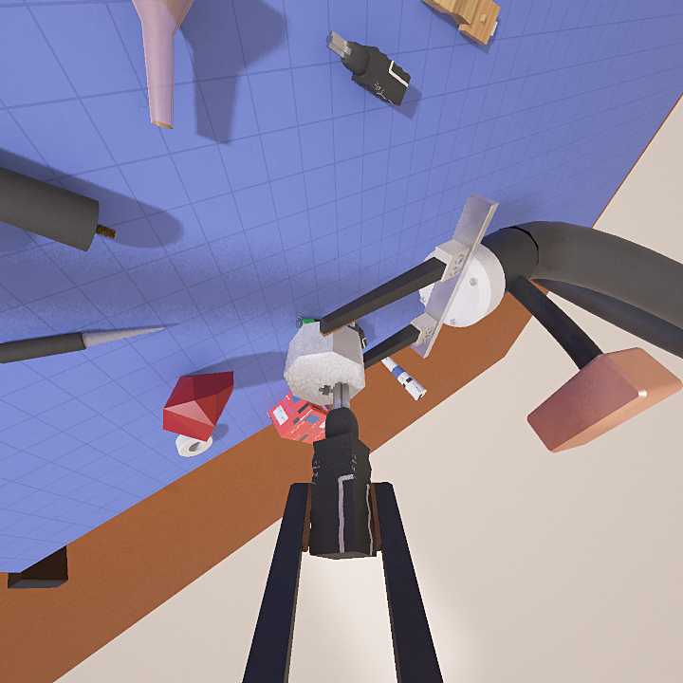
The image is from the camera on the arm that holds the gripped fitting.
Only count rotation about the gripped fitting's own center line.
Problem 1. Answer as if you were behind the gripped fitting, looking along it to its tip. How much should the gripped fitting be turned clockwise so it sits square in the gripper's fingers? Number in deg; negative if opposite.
+27
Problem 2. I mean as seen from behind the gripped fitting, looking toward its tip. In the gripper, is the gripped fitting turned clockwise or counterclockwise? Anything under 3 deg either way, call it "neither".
counterclockwise
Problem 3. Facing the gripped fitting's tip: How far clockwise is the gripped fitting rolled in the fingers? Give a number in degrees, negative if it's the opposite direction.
+27
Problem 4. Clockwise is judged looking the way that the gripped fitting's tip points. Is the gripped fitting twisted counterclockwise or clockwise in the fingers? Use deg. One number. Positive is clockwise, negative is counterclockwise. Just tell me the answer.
-27
